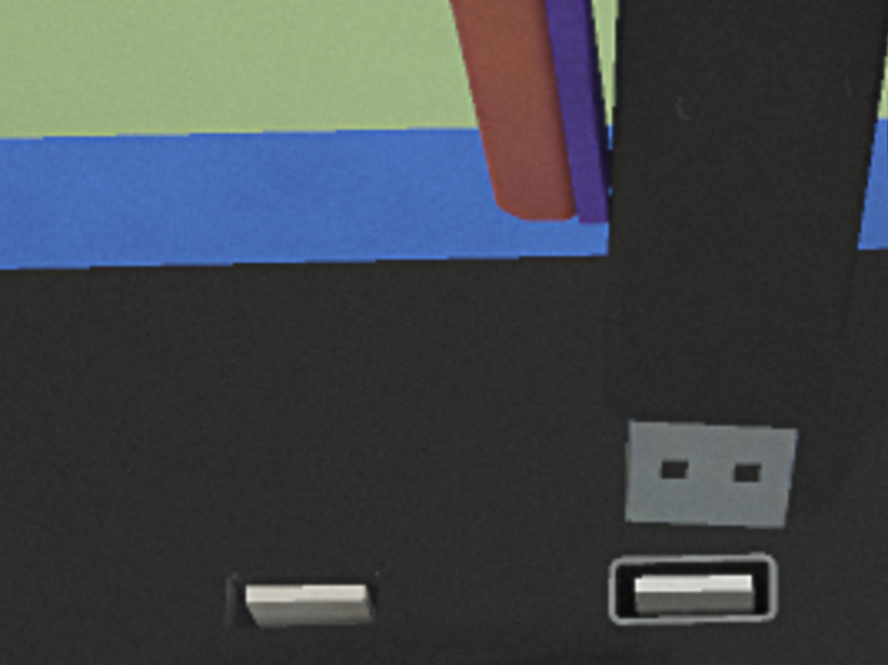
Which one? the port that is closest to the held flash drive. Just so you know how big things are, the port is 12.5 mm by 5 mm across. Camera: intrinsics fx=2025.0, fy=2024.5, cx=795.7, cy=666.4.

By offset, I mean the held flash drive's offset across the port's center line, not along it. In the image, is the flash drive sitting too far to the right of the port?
Yes
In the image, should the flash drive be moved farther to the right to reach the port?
No
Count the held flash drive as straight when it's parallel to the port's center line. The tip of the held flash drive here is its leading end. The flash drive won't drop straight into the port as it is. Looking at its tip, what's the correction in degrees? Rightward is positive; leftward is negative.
+8°
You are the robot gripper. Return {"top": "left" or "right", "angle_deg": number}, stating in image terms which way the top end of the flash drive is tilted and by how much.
{"top": "right", "angle_deg": 8}
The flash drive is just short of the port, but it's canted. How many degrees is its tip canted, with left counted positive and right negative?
+8°
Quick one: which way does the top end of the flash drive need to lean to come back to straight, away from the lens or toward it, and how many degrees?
Toward the lens, 16°
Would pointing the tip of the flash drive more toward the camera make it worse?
Yes
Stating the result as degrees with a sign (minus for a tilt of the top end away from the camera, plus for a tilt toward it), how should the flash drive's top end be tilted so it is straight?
+16°
